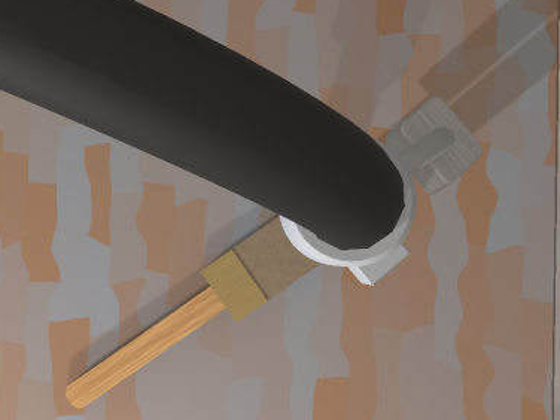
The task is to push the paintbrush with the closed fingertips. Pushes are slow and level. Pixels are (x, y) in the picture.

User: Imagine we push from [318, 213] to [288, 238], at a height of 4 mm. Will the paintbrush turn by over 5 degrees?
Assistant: No.
